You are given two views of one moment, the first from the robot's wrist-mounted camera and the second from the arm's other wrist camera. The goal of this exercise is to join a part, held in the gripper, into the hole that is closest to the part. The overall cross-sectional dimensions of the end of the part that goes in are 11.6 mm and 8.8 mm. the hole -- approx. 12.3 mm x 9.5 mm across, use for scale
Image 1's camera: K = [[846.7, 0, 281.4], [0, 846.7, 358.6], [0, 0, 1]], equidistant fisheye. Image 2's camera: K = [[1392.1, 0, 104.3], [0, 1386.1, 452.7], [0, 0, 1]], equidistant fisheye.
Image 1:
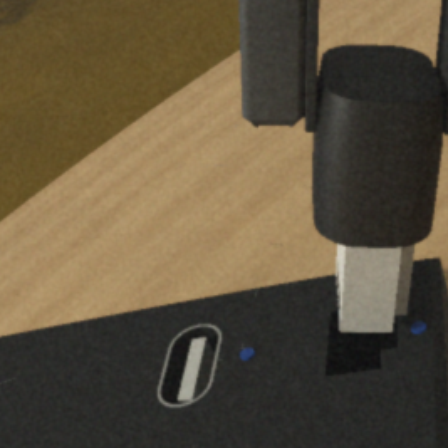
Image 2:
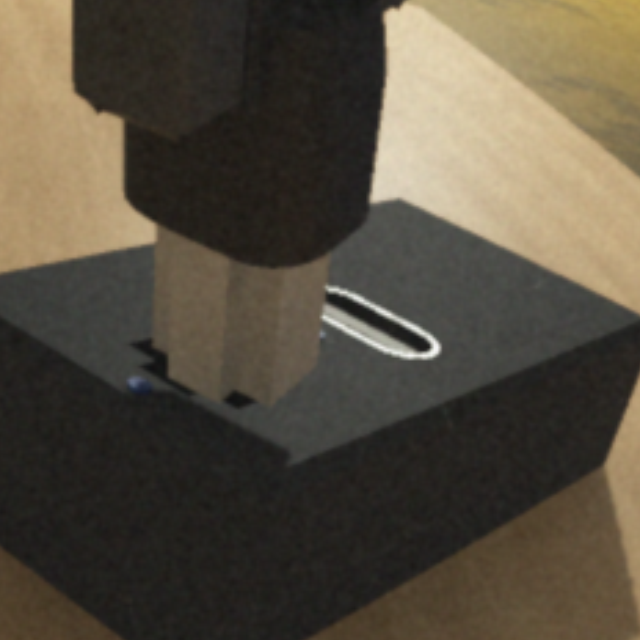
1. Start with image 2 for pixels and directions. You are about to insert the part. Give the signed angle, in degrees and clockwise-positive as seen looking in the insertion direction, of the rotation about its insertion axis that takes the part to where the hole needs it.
+6.0°

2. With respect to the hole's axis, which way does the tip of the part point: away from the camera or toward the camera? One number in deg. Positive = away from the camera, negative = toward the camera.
+15.9

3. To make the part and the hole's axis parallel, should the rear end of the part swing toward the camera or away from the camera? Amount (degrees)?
15.9 deg away

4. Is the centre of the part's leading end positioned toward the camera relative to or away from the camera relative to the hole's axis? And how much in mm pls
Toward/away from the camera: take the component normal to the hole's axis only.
3.3 mm toward

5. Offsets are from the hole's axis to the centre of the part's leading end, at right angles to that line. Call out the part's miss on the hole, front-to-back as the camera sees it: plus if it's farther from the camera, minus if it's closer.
-3.3 mm
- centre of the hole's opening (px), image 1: (354, 338)
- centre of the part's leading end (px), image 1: (362, 303)
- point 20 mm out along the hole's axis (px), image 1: (312, 219)
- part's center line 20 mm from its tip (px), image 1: (372, 173)
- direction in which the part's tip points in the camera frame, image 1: [0.00, 0.72, 0.69]
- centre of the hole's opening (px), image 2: (209, 367)
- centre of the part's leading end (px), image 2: (233, 358)
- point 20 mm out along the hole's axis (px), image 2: (264, 143)
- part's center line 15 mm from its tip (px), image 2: (245, 203)
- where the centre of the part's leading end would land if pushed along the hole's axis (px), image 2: (226, 388)
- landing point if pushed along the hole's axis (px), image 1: (367, 319)
